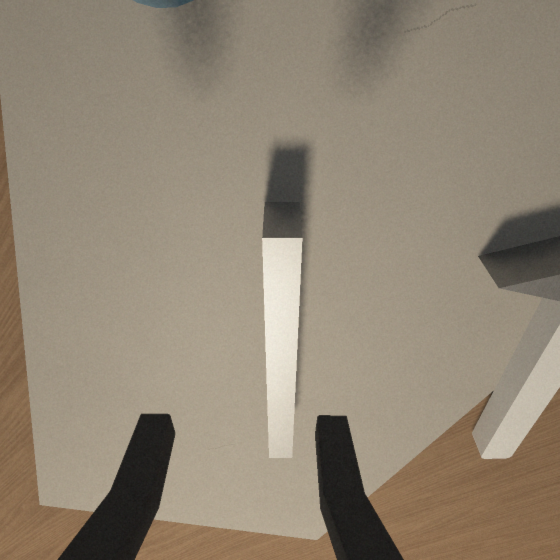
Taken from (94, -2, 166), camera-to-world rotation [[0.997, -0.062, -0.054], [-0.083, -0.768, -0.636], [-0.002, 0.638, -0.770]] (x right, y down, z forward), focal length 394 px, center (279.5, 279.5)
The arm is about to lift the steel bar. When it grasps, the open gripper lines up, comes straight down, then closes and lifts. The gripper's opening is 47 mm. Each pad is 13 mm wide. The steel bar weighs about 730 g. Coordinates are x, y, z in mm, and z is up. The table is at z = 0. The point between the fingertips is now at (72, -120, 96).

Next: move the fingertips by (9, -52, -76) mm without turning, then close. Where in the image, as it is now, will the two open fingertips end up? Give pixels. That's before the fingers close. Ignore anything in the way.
(240, 348) and (324, 349)

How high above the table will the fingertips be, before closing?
20 mm

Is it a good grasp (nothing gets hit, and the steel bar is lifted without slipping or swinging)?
Yes
